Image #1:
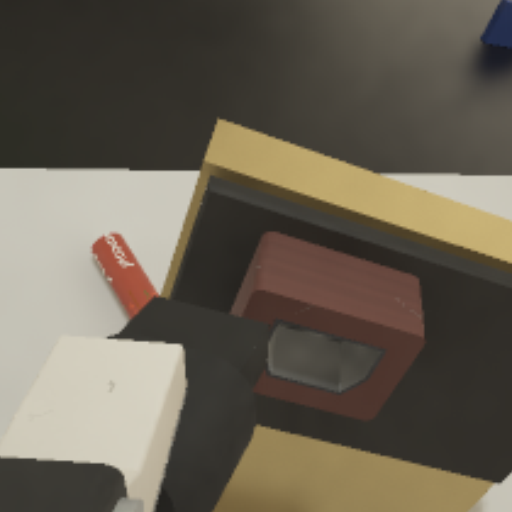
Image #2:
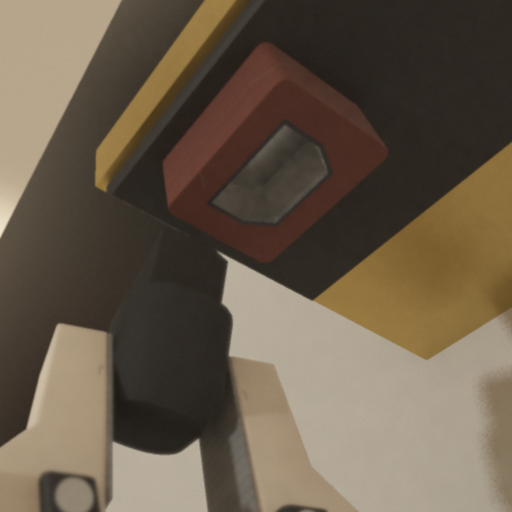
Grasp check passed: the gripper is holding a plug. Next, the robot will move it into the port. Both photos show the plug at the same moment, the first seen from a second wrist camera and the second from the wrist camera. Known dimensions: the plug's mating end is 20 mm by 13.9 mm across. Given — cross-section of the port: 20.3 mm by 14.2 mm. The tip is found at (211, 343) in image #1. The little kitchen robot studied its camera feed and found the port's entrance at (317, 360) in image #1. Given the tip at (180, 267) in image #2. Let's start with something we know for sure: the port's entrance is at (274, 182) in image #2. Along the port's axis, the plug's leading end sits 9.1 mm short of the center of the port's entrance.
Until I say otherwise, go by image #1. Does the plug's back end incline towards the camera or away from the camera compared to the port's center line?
towards
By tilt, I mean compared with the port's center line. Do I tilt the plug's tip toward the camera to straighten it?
Yes.
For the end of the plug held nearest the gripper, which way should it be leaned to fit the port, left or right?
right
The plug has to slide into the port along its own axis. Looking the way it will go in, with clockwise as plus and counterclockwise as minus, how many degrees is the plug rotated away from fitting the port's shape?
-17°
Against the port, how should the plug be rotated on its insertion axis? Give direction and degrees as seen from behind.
Clockwise 17°
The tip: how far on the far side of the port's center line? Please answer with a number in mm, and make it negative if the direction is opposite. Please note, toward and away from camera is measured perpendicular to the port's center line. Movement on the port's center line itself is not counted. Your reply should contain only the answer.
-11.7
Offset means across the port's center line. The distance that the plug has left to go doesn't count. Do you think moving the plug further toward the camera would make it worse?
Yes
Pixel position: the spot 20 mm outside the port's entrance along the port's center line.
(311, 453)
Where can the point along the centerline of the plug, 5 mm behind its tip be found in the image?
(198, 361)
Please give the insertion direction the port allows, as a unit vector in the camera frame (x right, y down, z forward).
[0.00, -0.61, 0.79]
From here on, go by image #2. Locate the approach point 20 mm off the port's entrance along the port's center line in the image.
(300, 251)
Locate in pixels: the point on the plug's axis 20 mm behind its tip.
(161, 356)
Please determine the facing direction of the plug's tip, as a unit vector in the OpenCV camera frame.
[0.24, -0.77, 0.59]
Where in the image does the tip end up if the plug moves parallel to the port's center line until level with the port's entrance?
(176, 237)
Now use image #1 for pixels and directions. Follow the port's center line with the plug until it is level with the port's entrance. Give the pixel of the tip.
(220, 304)
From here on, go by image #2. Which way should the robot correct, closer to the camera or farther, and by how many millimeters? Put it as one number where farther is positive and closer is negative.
-7.5 mm
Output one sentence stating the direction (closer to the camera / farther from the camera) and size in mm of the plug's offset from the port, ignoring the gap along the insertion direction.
The plug is 7.5 mm farther from the camera.
